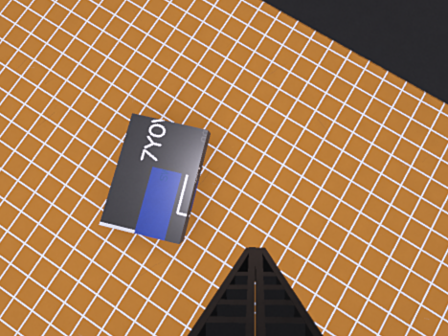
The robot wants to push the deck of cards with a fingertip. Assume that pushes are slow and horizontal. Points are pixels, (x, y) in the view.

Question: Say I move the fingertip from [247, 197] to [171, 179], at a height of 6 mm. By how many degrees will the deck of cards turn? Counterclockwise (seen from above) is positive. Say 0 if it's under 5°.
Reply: 0
